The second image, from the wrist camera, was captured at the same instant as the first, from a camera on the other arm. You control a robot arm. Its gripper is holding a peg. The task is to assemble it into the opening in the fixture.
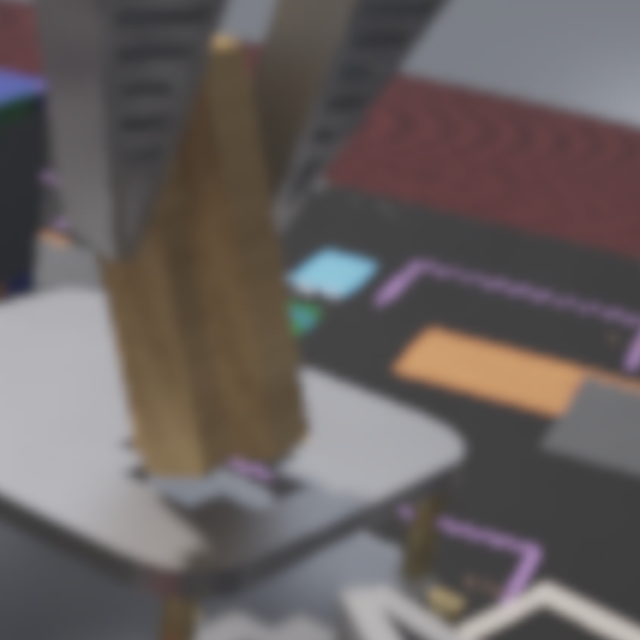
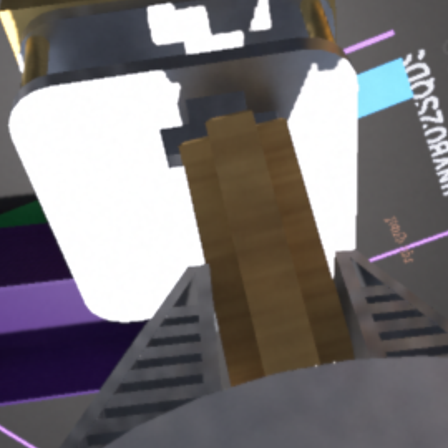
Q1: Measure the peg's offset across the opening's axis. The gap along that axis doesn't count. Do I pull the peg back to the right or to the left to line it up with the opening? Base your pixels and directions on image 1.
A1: left
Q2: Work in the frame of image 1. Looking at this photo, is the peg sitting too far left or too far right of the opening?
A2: It's sitting too far right.
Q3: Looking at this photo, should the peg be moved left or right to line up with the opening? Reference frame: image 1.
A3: It should be moved left.
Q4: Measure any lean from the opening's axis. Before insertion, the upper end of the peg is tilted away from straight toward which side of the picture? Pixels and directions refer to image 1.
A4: Left
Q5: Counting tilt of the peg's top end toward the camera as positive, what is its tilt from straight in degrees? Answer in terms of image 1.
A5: -7°
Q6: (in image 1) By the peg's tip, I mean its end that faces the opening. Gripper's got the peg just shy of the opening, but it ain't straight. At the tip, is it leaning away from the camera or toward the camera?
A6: Toward
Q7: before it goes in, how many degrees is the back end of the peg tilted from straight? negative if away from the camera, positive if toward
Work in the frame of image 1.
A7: -7°
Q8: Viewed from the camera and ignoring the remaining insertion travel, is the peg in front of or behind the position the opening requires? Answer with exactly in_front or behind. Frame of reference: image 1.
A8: in_front
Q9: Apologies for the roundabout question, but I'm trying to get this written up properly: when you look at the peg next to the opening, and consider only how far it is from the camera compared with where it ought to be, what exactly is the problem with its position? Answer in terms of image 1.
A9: It's too close to the camera
